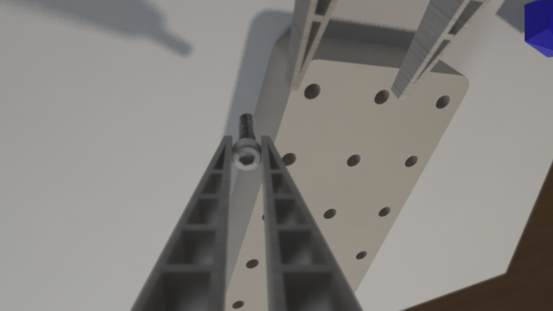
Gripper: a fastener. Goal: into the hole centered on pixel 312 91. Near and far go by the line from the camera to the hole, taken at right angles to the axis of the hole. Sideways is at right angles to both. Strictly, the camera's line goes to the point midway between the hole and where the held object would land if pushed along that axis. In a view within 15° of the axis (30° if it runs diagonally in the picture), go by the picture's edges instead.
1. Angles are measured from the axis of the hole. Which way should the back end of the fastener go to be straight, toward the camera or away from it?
Away from the camera, by 15°.
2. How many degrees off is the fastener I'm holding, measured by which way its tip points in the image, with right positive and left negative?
10°
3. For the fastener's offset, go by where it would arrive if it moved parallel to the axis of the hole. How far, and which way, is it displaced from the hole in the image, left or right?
26.2 mm left
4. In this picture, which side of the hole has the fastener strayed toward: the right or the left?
It has strayed toward the left.
